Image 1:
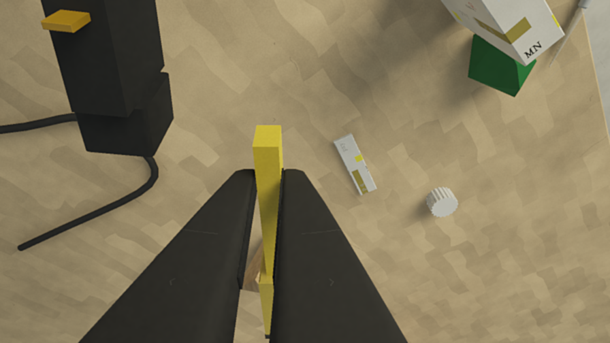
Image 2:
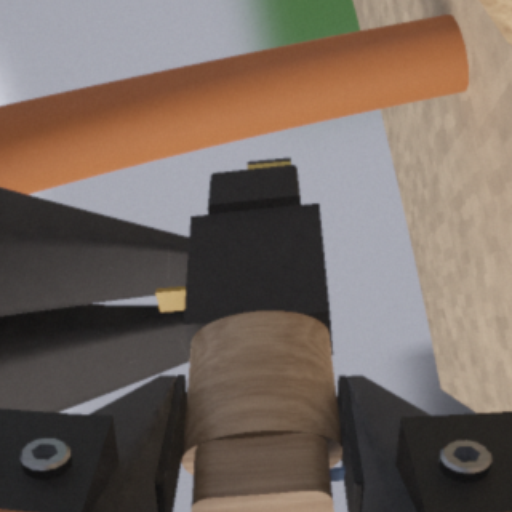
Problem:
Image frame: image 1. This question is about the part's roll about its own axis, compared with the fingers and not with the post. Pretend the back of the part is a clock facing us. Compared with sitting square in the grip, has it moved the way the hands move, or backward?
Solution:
It has moved backward, 6°.

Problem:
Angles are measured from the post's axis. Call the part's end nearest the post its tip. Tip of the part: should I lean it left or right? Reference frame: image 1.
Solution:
Right.

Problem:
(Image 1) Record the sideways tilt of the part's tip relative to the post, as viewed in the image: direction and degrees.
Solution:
Left, 7°

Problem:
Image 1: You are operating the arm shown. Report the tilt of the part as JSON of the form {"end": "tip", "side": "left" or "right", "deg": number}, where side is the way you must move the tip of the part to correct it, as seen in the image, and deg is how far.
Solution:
{"end": "tip", "side": "right", "deg": 7}

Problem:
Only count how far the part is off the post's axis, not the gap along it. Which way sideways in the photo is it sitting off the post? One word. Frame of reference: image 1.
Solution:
left

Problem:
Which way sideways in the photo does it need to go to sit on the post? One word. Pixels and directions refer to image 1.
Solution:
right

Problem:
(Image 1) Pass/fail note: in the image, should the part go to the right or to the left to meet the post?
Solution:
To the right
